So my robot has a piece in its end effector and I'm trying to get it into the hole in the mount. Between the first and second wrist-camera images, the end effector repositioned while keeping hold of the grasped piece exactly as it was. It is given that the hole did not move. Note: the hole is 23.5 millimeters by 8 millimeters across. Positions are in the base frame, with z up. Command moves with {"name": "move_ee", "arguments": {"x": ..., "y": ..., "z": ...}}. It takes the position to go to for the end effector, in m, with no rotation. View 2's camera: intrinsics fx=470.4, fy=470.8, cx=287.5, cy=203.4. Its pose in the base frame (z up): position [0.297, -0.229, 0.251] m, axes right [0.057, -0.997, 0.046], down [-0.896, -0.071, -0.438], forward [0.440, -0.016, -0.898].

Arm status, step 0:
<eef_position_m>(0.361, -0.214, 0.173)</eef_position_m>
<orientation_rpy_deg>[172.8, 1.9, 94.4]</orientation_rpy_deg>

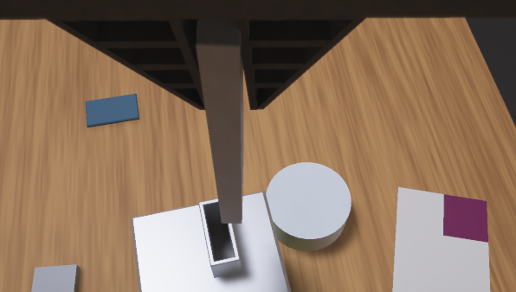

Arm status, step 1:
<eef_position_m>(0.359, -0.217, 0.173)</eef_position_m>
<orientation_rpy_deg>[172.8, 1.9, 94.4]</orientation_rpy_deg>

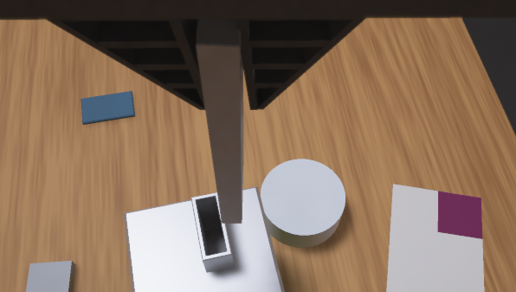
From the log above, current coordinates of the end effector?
(0.359, -0.217, 0.173)

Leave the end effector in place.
{"name": "move_ee", "arguments": {"x": 0.359, "y": -0.217, "z": 0.173}}

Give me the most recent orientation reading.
[172.8, 1.9, 94.4]
